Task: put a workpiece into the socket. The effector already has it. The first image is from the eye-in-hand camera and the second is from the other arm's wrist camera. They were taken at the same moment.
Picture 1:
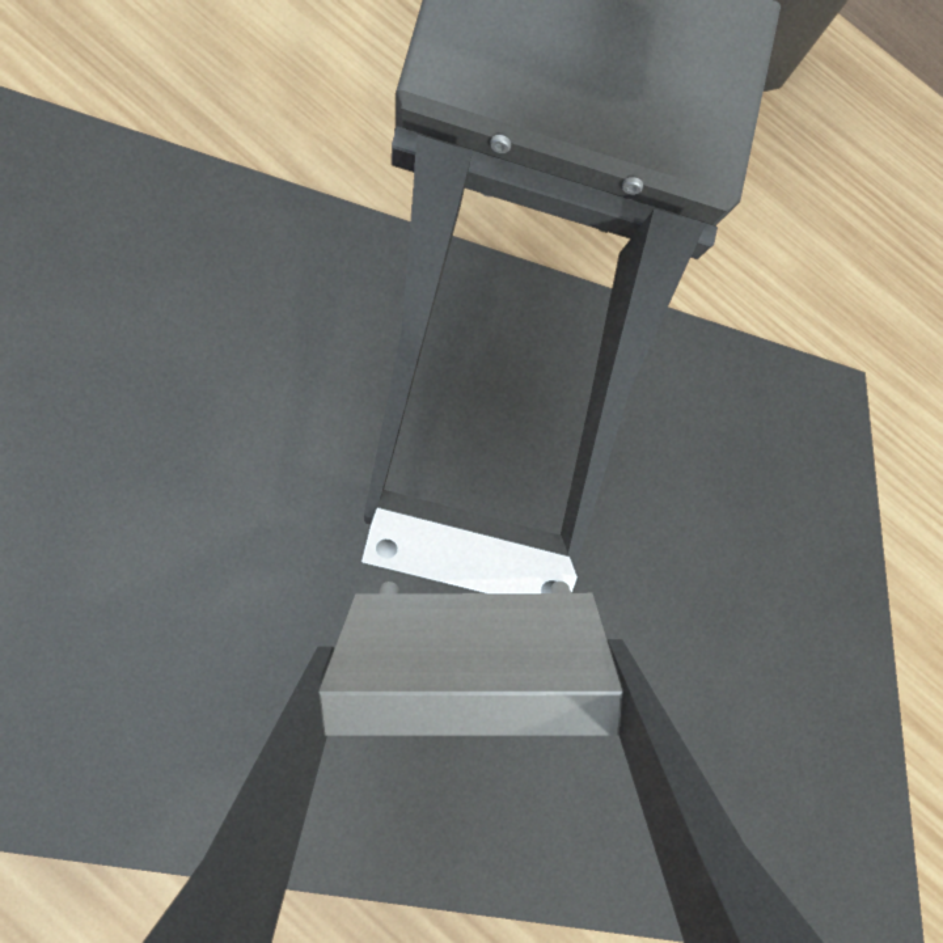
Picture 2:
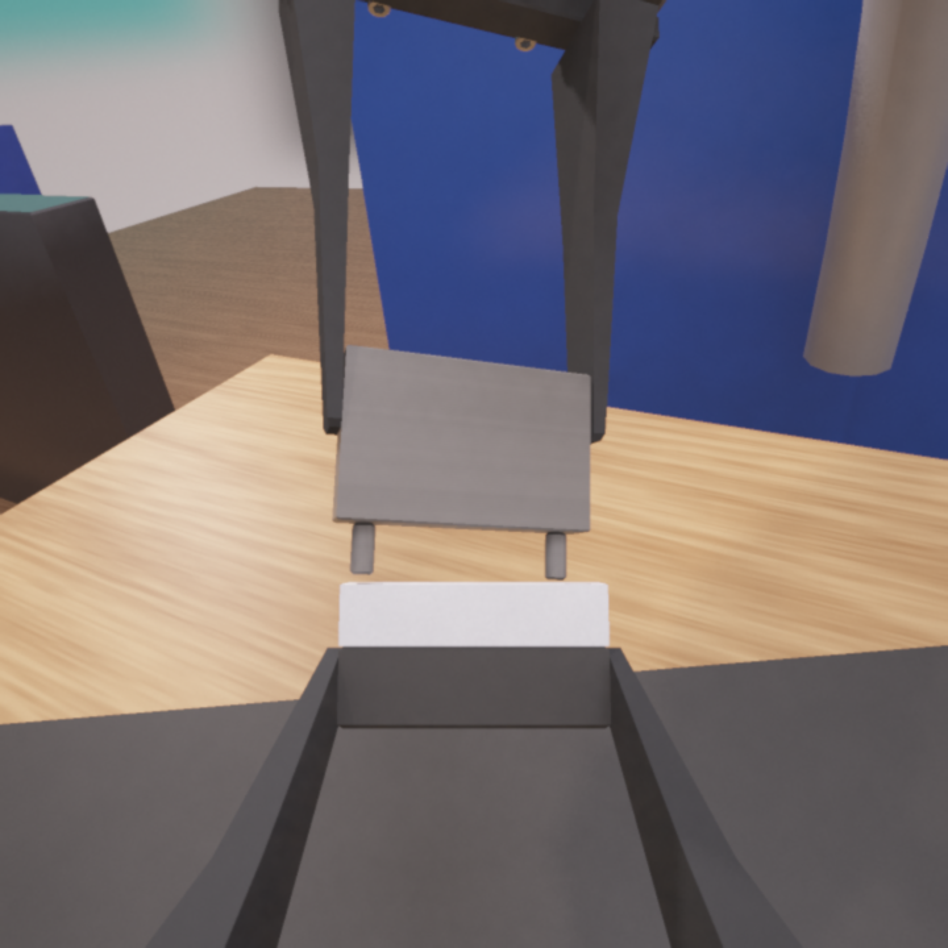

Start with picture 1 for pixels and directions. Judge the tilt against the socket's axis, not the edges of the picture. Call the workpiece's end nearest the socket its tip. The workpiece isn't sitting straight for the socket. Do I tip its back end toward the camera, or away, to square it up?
Toward
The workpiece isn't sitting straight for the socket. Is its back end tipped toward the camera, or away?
Away
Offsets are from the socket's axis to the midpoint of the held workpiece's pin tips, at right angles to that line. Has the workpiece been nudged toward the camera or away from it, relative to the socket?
Away from it
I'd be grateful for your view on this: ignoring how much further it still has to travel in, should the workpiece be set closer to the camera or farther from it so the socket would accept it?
closer
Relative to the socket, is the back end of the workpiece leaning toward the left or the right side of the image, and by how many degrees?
Toward the left side, 2.1 degrees
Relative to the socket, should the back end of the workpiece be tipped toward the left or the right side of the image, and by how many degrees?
Toward the right side, 2.1 degrees
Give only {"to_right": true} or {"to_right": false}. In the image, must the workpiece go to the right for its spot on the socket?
{"to_right": false}
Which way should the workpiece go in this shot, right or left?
It should go left.
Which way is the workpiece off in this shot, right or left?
It's off to the right.
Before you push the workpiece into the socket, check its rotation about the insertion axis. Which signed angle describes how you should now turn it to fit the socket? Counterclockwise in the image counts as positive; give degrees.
-16.8°
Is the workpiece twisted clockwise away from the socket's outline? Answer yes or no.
No
